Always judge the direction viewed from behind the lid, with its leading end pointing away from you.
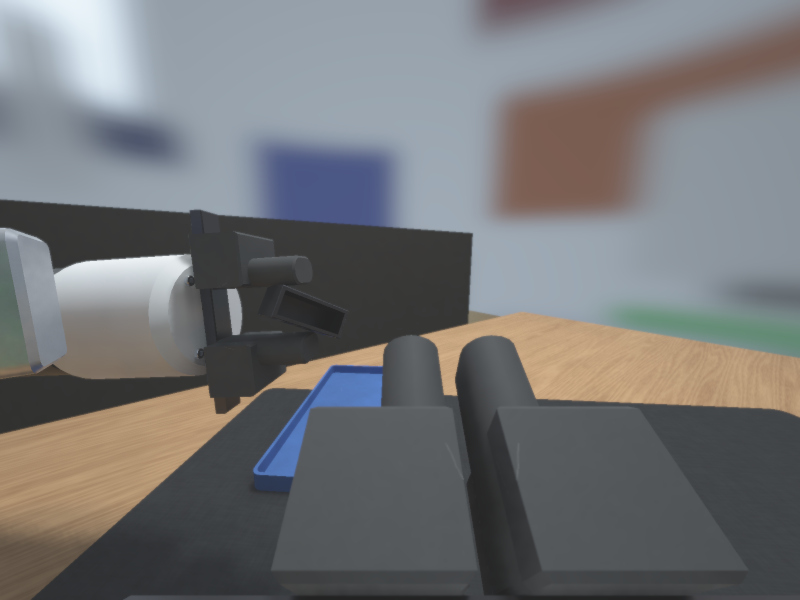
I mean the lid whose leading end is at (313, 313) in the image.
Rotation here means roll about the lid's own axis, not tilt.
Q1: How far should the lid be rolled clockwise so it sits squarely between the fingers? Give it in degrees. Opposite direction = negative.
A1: 26.1
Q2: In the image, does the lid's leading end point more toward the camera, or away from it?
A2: Toward
